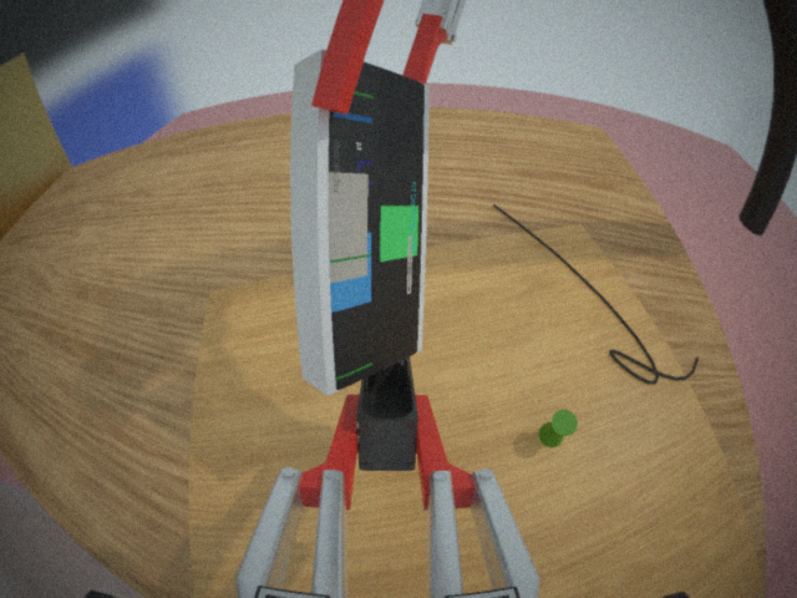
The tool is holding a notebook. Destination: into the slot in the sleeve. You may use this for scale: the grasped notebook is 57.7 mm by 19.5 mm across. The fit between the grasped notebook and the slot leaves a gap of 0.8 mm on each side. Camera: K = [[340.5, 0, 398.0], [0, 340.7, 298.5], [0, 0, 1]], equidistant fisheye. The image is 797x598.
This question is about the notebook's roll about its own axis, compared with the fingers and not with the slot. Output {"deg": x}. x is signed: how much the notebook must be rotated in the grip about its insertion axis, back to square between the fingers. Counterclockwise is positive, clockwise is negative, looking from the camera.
{"deg": 23.3}
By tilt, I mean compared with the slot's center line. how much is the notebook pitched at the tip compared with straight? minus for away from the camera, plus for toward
-2.3°
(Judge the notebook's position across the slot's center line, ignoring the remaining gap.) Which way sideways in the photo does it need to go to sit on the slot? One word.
right
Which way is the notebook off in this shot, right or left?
It's off to the left.
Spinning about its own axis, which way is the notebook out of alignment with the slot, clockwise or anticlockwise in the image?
It's out clockwise.
